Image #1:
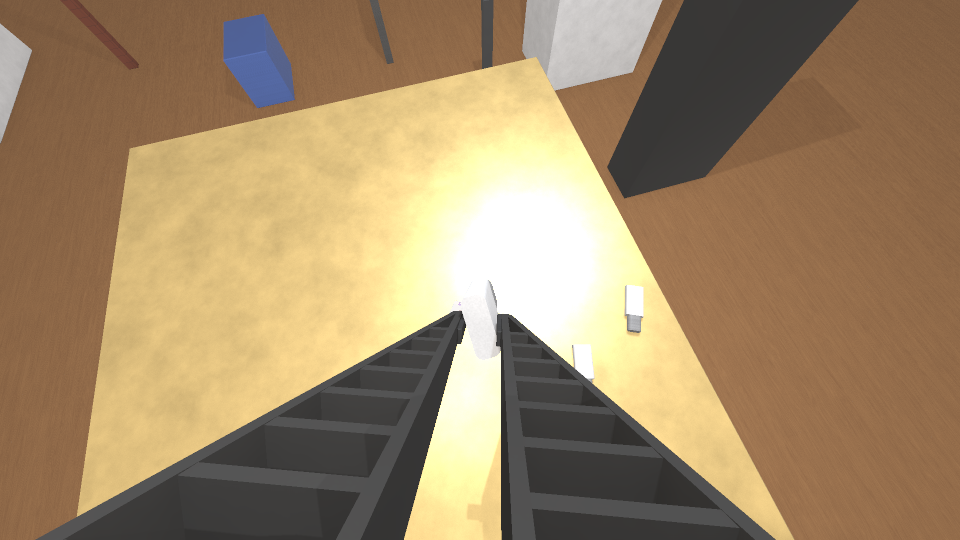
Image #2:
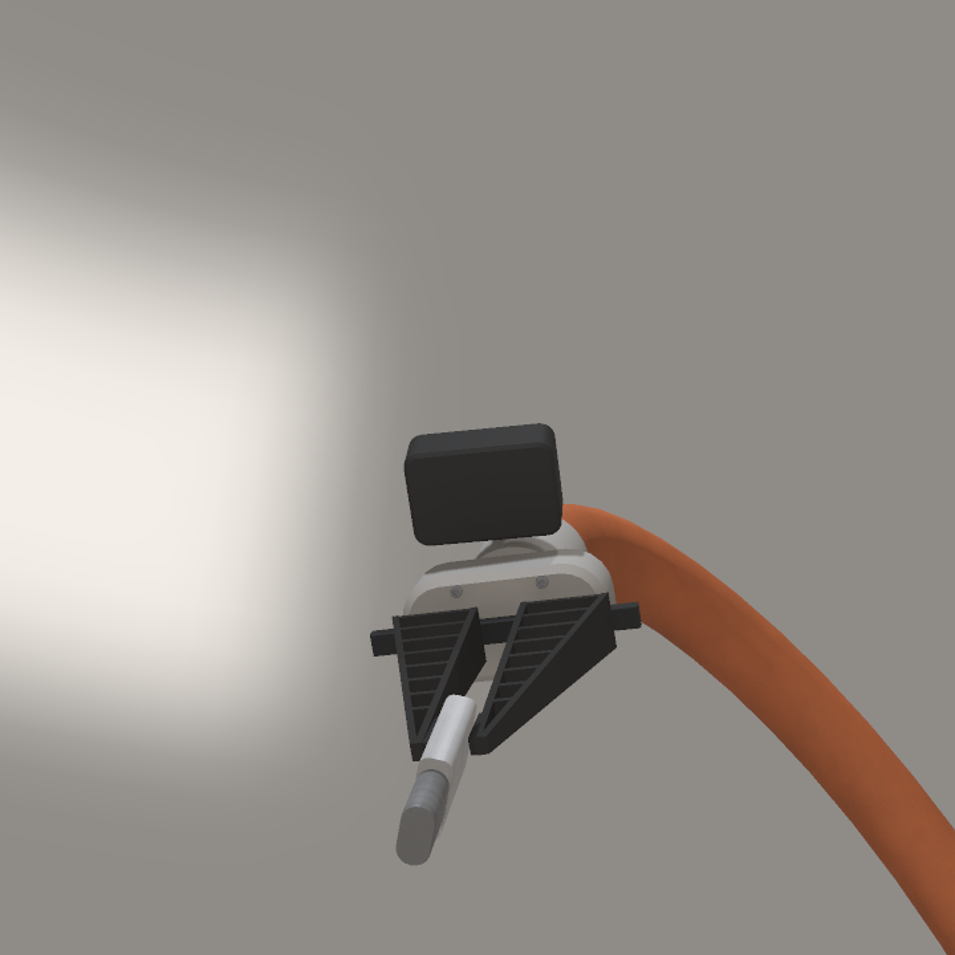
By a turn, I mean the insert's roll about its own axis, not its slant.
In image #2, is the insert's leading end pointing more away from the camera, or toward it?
Toward
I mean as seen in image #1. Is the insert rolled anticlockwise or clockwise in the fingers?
Anticlockwise
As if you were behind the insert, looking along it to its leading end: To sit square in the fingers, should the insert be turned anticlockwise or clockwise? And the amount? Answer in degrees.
Clockwise, 20°
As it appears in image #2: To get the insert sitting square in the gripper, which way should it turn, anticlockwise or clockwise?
Anticlockwise
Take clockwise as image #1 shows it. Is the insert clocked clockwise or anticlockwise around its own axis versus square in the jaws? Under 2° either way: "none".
Anticlockwise
